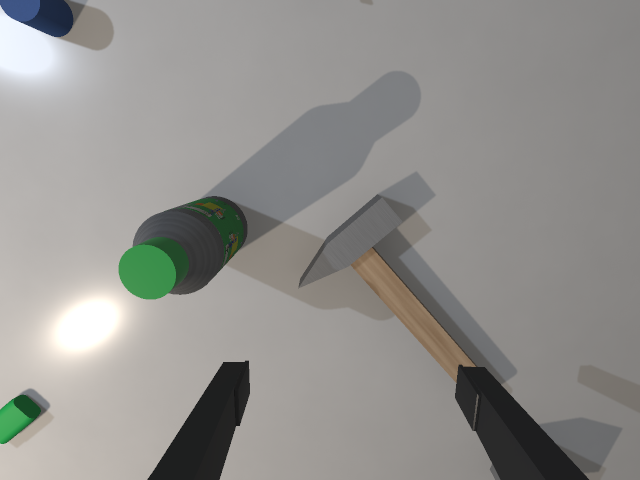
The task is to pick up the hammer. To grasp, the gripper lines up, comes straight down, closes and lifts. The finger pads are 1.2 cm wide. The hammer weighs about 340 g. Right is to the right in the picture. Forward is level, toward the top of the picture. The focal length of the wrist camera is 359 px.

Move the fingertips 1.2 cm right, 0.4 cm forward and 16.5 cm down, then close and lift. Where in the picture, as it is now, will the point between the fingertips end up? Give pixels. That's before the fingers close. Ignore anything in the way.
(352, 244)

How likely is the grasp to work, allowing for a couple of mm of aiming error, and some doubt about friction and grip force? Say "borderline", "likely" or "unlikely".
likely

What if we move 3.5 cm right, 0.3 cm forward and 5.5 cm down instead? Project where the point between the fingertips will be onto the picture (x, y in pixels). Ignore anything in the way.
(418, 301)

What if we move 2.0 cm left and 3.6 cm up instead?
(276, 473)

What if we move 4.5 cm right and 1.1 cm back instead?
(489, 409)

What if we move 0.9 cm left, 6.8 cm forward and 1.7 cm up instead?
(326, 160)
